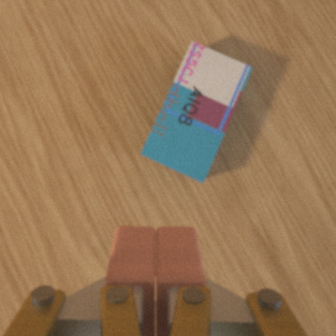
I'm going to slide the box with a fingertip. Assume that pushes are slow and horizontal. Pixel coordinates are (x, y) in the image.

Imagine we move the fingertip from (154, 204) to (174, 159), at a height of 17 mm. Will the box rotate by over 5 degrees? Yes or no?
No
